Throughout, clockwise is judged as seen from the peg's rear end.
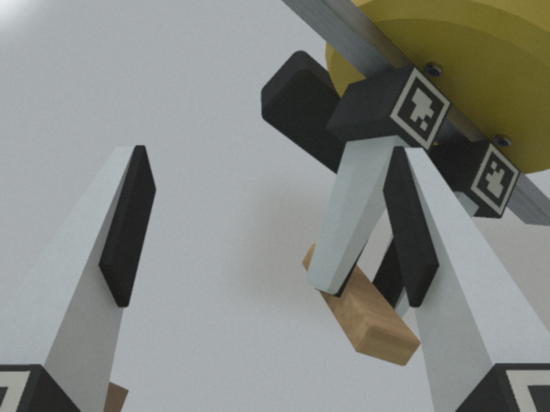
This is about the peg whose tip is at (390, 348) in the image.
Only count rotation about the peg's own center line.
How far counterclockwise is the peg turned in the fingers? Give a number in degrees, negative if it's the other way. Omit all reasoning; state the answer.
-10
